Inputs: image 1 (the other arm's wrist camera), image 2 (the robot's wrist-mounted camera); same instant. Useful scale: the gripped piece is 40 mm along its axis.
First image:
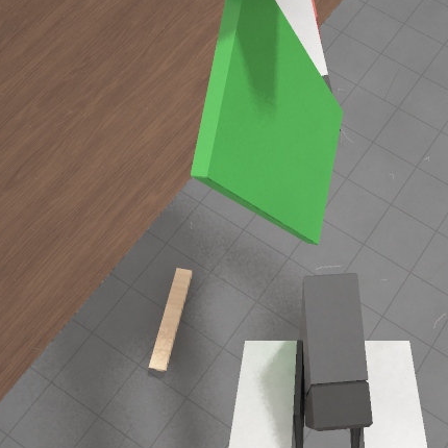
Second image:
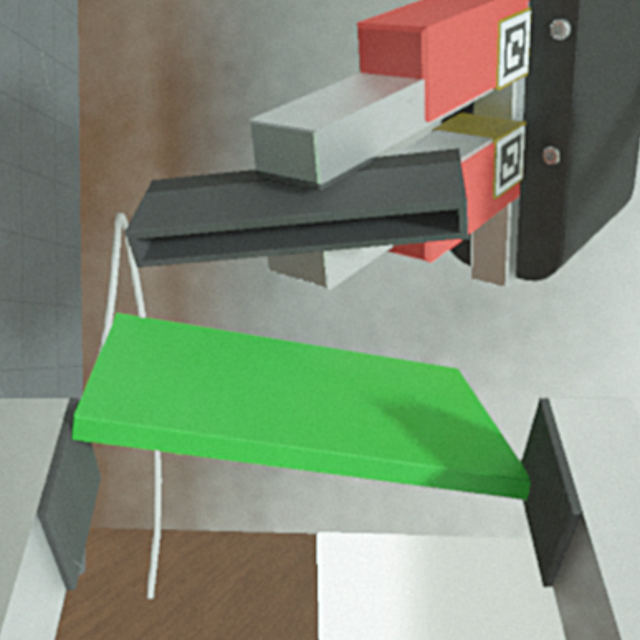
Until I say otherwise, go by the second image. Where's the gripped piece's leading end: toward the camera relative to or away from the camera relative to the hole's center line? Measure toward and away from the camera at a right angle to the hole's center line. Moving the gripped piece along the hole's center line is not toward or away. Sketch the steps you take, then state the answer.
The second image: leading end at (291, 349), hole at (294, 236)
The first image: leading end at (269, 219), hole at (319, 316)
Let g be the gap along the axis, d the offset away from the second image's camera, and s the offset to the right in the second image
s ≈ 3.2 mm
In the second image it looks 19.9 mm out along the axis: 0.51 g + 0.86 d - 0.02 s = 19.9
In the first image it looks 23.5 mm out along the axis: 0.98 g - 0.05 d + 0.19 s = 23.5
Solving: g = 23.8 mm, d = 9.1 mm
Final answer: away
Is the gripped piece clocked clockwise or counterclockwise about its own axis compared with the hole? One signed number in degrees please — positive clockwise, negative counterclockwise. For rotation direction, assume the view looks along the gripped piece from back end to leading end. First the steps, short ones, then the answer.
Across its leading end, its midline runs from (115, 321) to (455, 375)
Matched to the hole, that would run from (118, 380) to (460, 319)
So it's rolled about 20° clockwise
Final answer: 20
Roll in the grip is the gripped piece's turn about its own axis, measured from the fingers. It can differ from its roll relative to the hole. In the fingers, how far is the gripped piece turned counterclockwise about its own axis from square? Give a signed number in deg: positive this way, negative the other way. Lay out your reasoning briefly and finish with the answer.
Across its leading end, its midline runs from (115, 321) to (455, 375)
Square in the fingers, that would run from (114, 355) to (461, 344)
So it's rolled about 12° clockwise
Final answer: -12
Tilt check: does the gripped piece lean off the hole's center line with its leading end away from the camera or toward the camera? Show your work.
Leading end at (291, 349)
30 mm back along its center line: (305, 426)
If it were straight, that would be at (270, 472)
The difference has a component of 43.9 px toward the camera
At about 4.86 px/mm, that's 43.9 / 4.86 = 9.0 mm
Its back end leans asin(9.0 / 30) = 17° that way, so its leading end points away from the camera
Final answer: away
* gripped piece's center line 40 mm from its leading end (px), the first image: (301, 53)
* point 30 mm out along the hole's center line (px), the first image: (309, 192)
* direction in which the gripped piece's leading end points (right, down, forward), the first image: [-0.18, 0.98, -0.05]
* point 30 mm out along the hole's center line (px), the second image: (276, 326)
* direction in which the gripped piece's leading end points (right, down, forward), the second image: [-0.10, -0.34, 0.94]
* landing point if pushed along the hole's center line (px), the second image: (303, 277)
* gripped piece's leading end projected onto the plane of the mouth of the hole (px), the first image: (275, 319)
